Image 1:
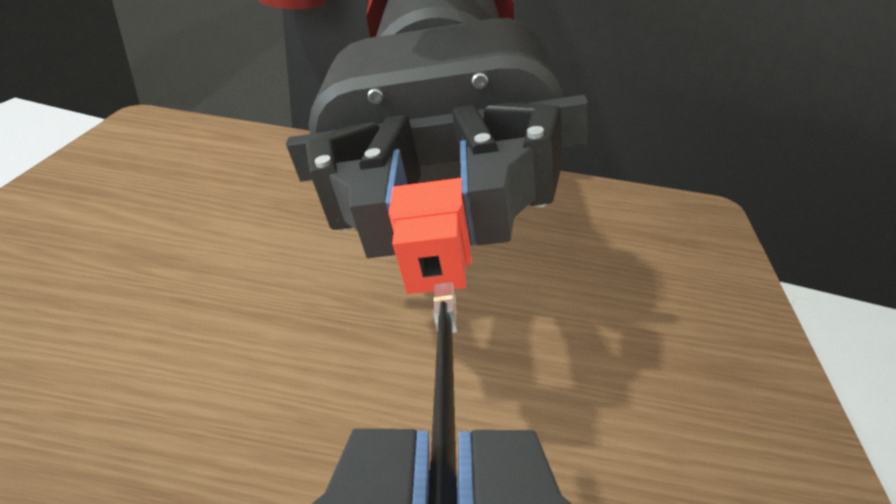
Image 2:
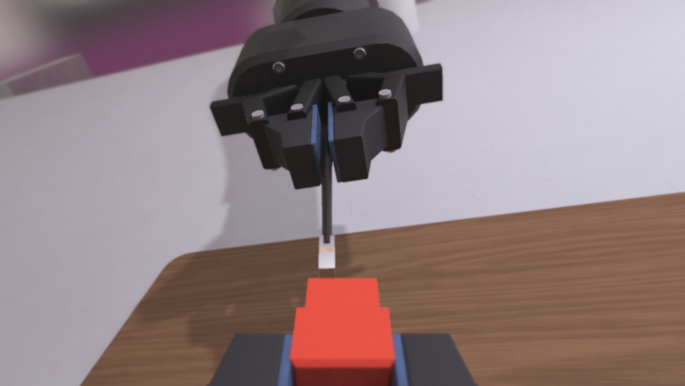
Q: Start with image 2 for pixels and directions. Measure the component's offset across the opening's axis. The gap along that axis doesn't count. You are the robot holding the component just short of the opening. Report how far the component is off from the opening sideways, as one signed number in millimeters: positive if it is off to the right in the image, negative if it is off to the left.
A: -4.0 mm

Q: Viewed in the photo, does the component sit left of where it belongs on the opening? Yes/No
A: Yes

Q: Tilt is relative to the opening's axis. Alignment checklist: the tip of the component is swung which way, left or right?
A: right

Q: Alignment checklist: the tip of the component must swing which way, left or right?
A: left

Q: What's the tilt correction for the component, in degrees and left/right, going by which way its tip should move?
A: 2° left

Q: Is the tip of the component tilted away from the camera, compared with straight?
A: Yes
